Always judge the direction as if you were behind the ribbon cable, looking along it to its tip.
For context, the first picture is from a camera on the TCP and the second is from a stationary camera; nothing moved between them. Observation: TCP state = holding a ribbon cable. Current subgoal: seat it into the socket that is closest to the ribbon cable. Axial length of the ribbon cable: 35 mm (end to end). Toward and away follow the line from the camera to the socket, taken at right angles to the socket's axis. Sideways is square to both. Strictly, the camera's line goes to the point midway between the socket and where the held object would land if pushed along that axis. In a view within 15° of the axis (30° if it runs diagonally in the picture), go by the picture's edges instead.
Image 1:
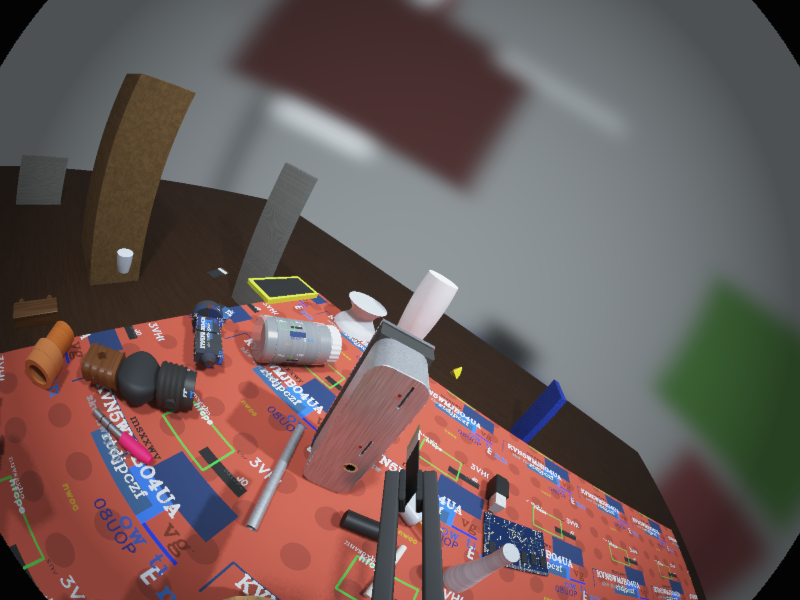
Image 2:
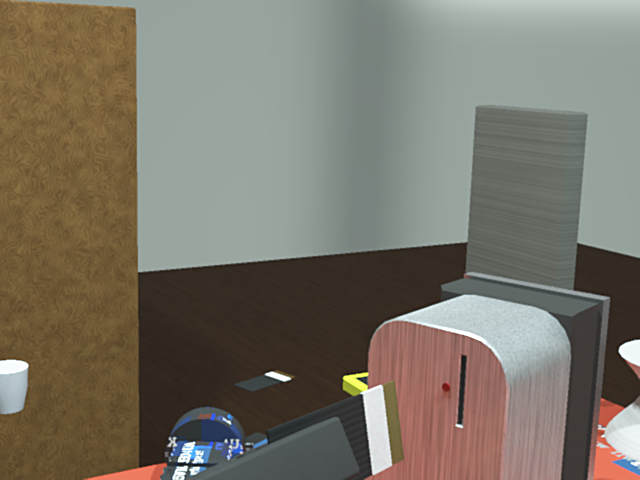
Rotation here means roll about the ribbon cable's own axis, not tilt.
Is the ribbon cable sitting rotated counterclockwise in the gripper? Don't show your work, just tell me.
No
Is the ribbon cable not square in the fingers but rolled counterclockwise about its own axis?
No
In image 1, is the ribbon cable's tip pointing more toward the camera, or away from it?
Away
